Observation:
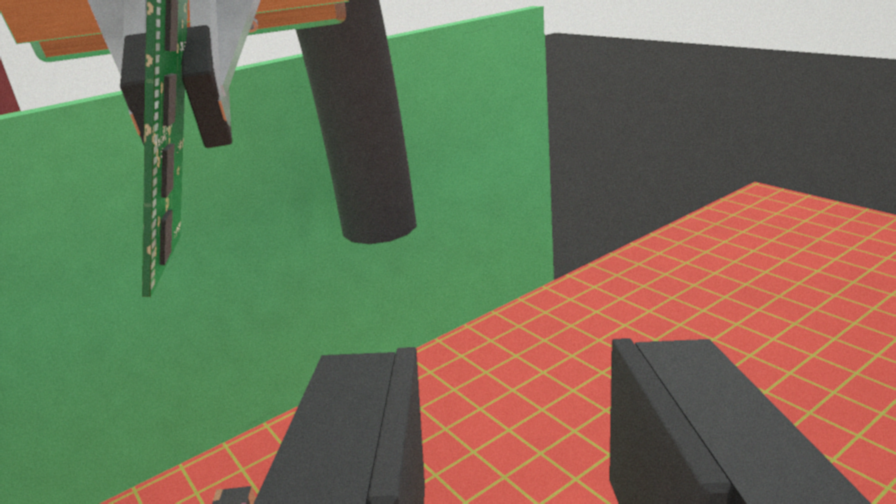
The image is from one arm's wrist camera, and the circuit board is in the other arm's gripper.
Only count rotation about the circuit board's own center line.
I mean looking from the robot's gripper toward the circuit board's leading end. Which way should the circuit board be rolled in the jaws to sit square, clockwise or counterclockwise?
Clockwise

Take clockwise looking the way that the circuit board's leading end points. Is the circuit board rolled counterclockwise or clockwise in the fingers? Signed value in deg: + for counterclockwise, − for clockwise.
16

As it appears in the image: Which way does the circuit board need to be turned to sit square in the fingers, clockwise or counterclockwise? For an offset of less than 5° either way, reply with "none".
Counterclockwise
